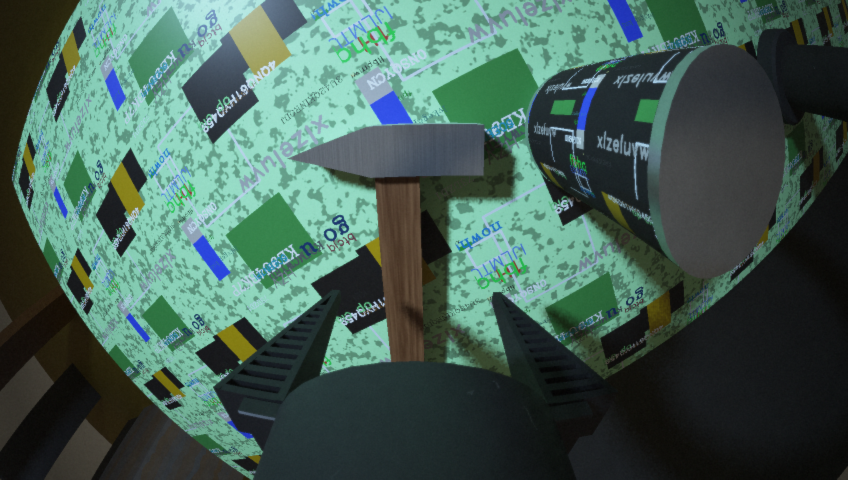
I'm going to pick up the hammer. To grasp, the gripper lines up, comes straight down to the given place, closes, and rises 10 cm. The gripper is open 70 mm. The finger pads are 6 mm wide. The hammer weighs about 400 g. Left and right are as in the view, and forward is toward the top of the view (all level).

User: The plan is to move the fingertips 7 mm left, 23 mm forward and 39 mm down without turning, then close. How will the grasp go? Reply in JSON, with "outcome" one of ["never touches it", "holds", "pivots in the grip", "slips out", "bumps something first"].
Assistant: {"outcome": "holds"}

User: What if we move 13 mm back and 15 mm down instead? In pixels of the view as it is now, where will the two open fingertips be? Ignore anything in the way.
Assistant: [350, 300] and [483, 302]

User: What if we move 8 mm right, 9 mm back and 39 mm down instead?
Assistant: [369, 272] and [489, 274]
